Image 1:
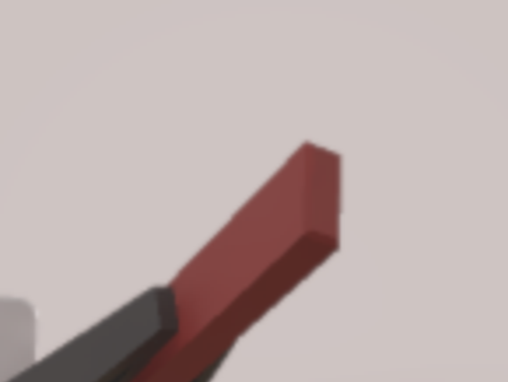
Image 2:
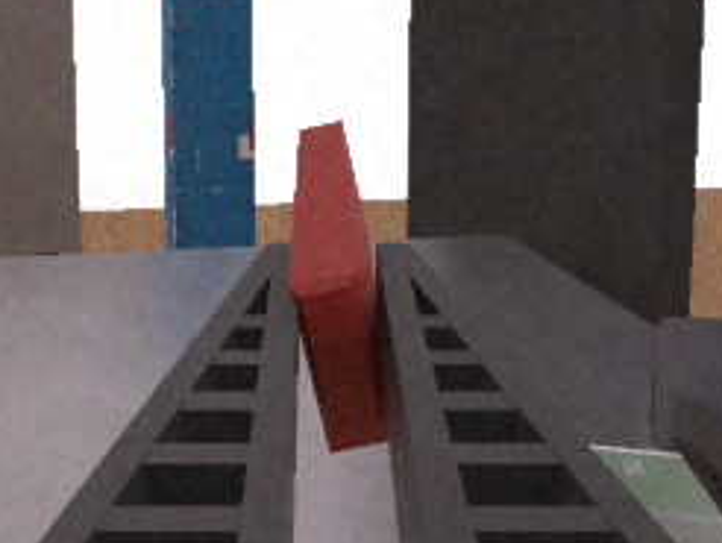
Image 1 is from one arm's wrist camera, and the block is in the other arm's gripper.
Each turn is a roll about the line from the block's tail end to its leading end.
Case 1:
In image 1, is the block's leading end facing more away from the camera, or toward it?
toward
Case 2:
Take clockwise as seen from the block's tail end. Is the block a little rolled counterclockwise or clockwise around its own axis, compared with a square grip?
counterclockwise
